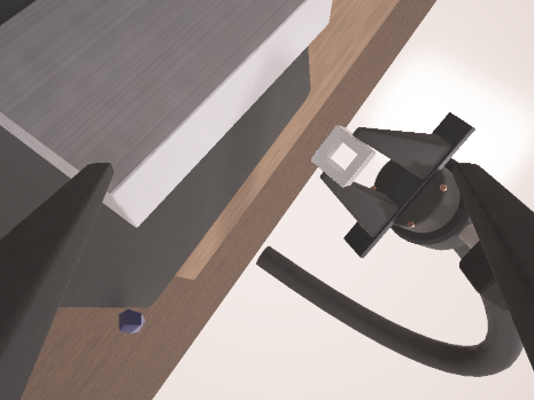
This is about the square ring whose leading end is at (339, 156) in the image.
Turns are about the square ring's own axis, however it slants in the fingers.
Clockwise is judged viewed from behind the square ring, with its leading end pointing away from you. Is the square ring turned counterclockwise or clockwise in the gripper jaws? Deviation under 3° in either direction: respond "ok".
ok
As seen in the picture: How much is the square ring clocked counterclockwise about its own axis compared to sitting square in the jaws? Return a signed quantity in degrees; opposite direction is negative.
-1
